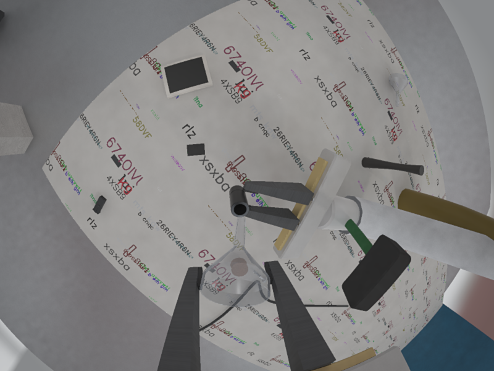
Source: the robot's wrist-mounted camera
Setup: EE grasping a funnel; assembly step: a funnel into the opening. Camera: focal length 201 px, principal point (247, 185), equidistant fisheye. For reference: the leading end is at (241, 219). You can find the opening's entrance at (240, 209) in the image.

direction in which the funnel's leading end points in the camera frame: [0.04, -0.56, 0.83]
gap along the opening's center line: 10.8 mm
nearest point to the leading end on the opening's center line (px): (241, 216)
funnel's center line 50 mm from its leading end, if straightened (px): (249, 262)
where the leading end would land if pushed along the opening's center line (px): (240, 212)
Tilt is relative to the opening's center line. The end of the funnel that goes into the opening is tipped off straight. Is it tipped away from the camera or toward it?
toward
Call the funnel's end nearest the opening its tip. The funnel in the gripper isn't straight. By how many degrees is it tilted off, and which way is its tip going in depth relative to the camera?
9.5°, tip toward the camera
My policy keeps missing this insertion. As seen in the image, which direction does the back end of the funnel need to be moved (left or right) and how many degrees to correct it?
Right, 10.6 degrees
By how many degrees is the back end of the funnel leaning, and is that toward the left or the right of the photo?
10.6°, toward the left.
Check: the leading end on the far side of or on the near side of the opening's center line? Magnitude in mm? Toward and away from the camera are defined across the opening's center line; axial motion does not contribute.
far side, 2.5 mm
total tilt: 14.2°
